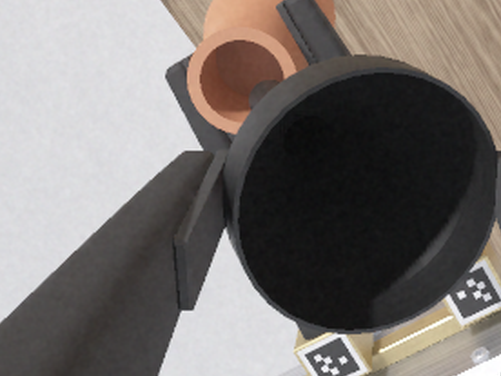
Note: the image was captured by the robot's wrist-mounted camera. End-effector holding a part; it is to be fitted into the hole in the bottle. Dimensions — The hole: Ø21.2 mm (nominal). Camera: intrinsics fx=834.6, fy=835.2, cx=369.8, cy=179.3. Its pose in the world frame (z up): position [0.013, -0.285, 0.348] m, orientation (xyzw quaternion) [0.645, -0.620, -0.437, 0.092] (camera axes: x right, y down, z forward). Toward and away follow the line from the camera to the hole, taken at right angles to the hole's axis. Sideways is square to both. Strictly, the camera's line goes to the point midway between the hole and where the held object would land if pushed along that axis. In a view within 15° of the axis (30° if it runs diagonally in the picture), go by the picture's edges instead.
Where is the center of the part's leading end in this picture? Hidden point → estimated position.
(269, 99)
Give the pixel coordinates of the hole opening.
(242, 82)
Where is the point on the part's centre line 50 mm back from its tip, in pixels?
(333, 165)
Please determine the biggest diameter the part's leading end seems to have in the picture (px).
41 px
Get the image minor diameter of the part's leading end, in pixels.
39 px
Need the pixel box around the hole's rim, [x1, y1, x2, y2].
[200, 40, 284, 122]
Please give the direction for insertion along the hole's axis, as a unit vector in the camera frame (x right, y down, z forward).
[-0.01, -0.36, 0.93]
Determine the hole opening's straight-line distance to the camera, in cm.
21.2 cm
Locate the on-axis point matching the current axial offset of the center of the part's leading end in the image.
(235, 95)
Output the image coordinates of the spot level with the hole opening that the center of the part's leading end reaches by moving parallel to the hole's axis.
(274, 86)
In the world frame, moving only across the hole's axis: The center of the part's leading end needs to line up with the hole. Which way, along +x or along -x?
+x
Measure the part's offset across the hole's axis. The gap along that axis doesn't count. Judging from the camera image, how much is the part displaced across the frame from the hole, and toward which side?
7.6 mm toward the right
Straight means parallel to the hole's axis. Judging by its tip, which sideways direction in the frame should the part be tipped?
Right
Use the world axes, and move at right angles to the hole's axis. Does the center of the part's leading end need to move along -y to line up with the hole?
No
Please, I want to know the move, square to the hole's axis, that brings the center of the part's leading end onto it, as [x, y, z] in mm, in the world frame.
[2.3, 7.0, 3.1]
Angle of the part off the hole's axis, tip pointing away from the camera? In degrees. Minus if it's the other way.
10
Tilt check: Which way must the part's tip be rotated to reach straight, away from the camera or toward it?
The tip must be rotated 10° toward the camera.
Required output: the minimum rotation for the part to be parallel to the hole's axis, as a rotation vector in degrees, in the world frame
[-18, -2, 8]
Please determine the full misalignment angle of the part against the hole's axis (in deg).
20°
